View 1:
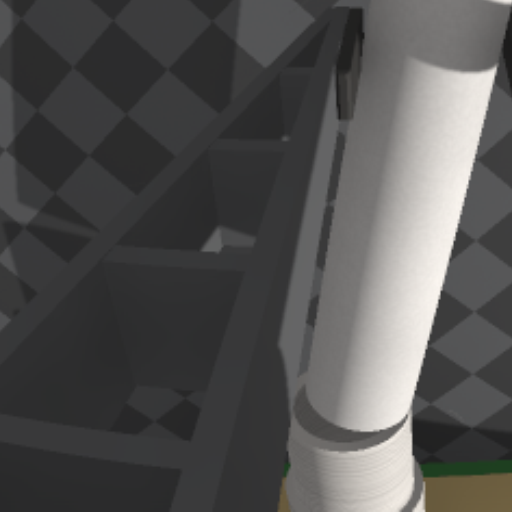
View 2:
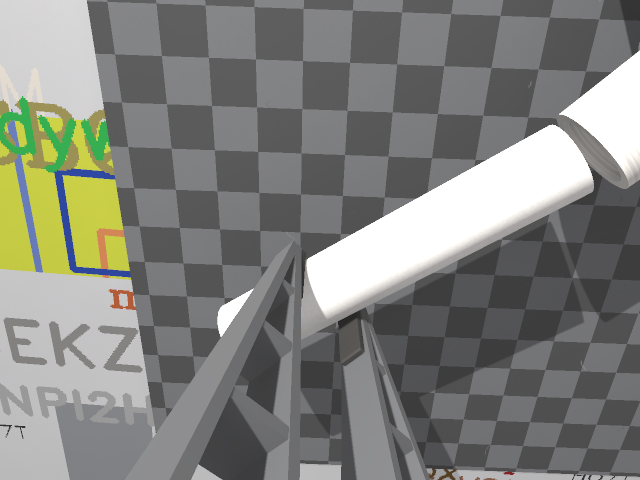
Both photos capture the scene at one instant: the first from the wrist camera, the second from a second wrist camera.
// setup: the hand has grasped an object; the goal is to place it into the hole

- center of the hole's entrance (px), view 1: (345, 404)
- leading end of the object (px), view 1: (358, 392)
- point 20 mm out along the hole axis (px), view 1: (337, 331)
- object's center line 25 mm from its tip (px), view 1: (379, 296)
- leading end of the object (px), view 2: (569, 159)
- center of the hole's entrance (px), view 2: (590, 151)
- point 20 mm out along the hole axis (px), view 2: (524, 201)
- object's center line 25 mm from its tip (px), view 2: (478, 207)
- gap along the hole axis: 5.5 mm
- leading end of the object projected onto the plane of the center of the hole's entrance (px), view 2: (588, 144)
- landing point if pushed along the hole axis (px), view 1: (360, 411)
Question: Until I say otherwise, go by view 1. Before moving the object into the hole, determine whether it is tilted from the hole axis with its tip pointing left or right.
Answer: left
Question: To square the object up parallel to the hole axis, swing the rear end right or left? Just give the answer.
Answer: left
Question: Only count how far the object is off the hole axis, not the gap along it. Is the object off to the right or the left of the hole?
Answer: It's off to the right.
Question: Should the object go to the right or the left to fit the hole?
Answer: It should go to the left.
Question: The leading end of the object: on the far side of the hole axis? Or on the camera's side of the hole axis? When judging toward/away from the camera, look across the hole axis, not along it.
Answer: camera's side
